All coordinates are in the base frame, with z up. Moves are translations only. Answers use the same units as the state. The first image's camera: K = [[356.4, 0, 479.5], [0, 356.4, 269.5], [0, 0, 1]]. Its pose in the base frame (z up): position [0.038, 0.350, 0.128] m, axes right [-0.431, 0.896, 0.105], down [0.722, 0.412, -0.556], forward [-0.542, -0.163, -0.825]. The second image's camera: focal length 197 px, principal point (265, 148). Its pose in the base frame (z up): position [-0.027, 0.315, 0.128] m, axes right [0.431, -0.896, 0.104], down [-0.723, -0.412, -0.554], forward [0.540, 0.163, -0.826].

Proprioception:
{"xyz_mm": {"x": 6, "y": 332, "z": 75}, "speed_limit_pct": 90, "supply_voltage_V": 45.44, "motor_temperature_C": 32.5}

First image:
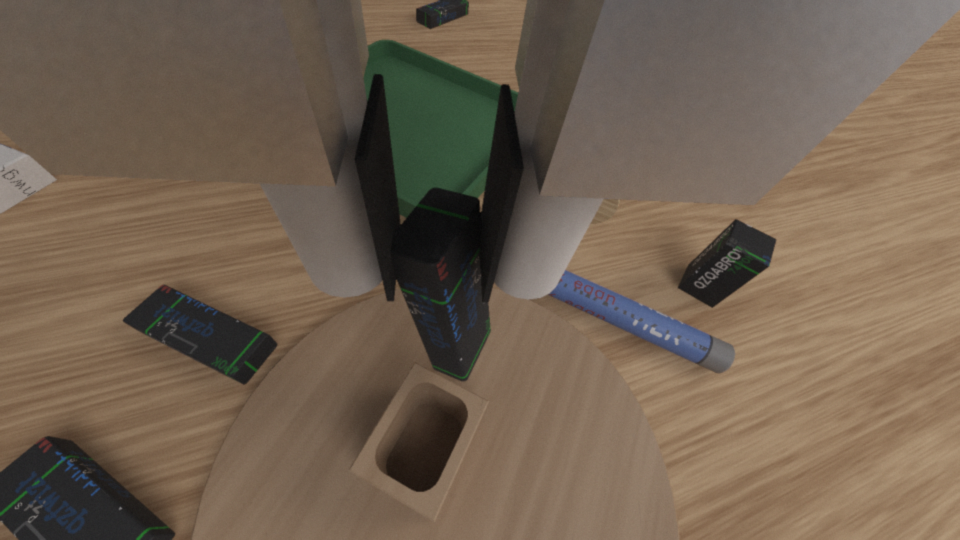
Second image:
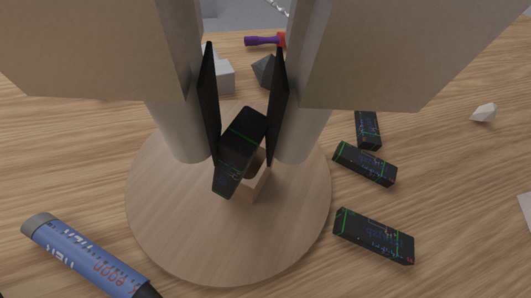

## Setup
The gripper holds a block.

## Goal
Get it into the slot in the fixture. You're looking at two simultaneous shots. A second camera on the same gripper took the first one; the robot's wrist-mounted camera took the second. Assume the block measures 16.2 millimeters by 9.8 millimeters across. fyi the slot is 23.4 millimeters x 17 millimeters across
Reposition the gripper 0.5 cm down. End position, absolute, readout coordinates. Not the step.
{"x": 6, "y": 332, "z": 70}
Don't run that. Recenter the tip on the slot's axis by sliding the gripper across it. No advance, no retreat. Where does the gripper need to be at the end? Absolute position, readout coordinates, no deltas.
{"x": 27, "y": 332, "z": 75}
